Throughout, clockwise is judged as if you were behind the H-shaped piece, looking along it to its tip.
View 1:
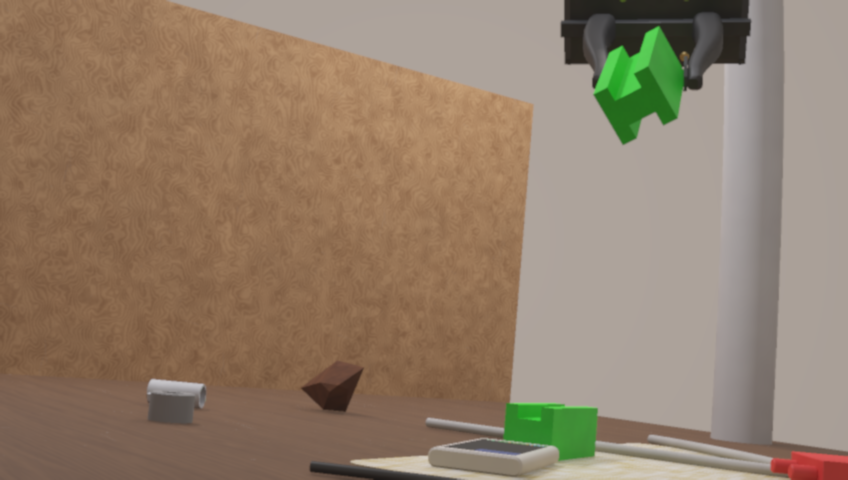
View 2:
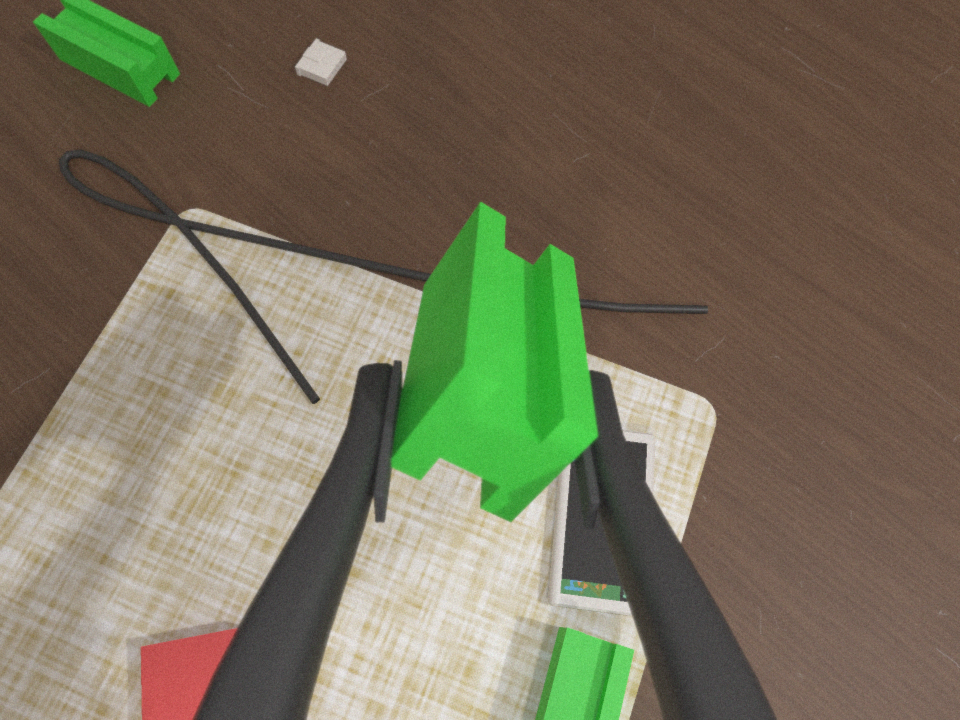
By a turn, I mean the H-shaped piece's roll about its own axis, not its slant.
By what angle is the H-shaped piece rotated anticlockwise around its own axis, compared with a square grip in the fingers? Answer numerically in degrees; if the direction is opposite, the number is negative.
-30
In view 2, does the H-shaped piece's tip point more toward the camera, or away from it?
away
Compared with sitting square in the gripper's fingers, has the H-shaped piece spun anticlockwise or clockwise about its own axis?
clockwise
